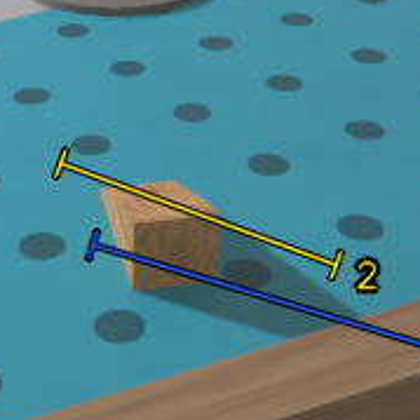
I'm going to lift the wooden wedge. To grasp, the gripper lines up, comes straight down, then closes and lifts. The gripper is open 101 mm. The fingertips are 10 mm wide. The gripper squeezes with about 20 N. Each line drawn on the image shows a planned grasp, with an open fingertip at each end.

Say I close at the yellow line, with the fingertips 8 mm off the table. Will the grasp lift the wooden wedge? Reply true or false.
false
